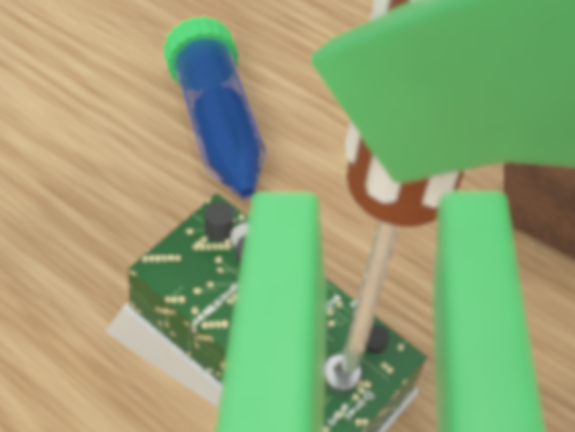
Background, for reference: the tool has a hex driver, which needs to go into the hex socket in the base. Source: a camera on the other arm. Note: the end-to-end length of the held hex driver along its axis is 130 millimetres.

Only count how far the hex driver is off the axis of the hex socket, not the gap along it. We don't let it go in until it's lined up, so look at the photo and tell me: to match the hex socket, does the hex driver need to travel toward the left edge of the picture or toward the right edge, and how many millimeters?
Toward the left edge, 1.2 mm
